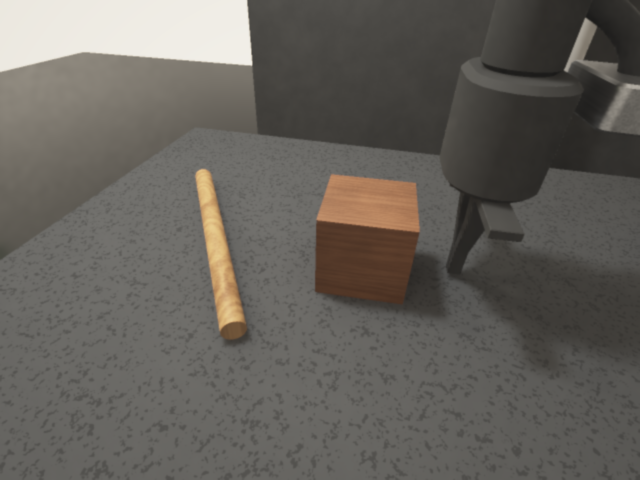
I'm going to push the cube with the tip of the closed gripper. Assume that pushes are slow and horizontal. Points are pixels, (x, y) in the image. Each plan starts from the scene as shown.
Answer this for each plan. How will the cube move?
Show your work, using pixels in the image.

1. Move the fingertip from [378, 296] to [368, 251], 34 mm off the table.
Center of mass: [365, 237]
The line of the push goes through the center of mass.
That leaves almost no lever to turn it.
Answer: It slides along with almost no turn.

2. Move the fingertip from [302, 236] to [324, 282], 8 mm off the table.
Center of mass: [365, 237]
Looking along the push, its line passes 37 mm right of the center of mass.
Pushing on the right turns it counterclockwise.
Answer: It slides, and turns counterclockwise by about 15° (seen from above).

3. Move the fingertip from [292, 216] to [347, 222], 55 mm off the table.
Center of mass: [365, 237]
Looking along the push, its line passes 16 mm right of the center of mass.
Pushing on the right turns it counterclockwise.
Answer: It slides, and turns counterclockwise by about 10° (seen from above).
